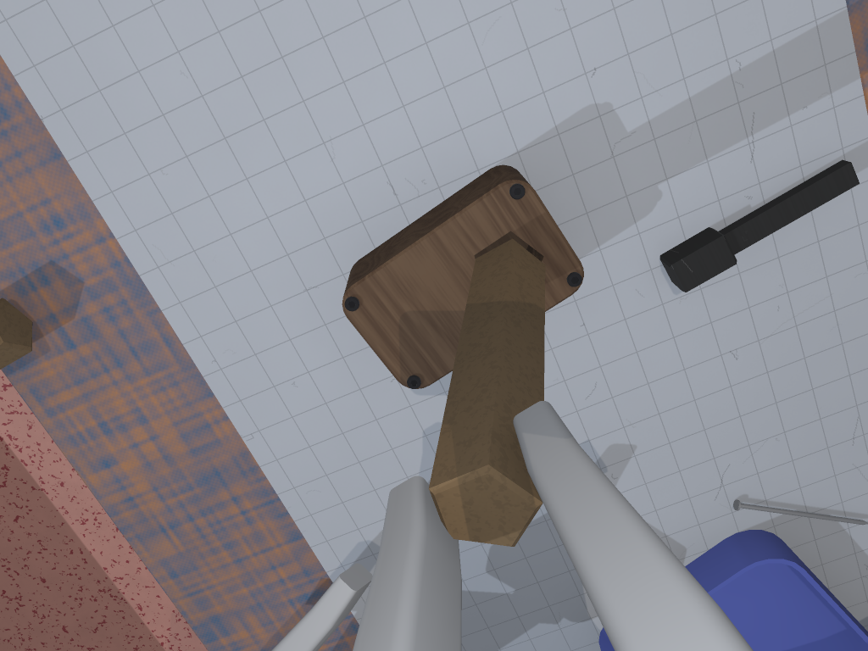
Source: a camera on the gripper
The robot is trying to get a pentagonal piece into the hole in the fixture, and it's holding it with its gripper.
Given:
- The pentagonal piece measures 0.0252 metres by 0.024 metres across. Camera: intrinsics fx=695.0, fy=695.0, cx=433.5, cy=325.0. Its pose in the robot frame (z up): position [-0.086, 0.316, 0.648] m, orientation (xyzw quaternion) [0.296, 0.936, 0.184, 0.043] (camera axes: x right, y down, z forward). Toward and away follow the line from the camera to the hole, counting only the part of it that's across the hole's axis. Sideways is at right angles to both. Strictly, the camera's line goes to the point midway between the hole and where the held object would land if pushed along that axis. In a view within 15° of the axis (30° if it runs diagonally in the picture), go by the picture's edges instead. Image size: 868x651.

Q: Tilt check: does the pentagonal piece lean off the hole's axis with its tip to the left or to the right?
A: right
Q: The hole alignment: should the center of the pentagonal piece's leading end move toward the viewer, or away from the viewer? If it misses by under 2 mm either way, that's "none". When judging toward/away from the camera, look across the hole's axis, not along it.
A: none
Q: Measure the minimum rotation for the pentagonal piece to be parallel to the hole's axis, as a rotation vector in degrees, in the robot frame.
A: [2, -13, 0]
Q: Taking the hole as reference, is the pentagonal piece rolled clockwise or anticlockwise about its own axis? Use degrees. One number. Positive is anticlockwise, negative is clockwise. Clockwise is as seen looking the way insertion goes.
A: -1
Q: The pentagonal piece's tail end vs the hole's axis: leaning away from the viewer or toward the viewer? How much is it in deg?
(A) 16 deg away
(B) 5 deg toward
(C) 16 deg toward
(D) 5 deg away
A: D
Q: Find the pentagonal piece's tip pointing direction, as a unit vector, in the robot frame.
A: [-0.23, -0.04, -0.97]
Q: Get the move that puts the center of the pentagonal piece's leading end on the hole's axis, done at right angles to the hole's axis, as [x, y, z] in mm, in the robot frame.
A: [-0.2, 0.0, 0.0]
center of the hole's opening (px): (508, 266)
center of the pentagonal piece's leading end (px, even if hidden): (509, 270)
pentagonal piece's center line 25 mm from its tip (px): (505, 303)
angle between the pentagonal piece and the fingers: 16 deg
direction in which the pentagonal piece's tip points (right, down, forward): [0.14, -0.52, 0.85]
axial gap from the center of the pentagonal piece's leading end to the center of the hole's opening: 4.2 mm
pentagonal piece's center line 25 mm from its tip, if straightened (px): (519, 292)
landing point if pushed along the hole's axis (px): (508, 267)
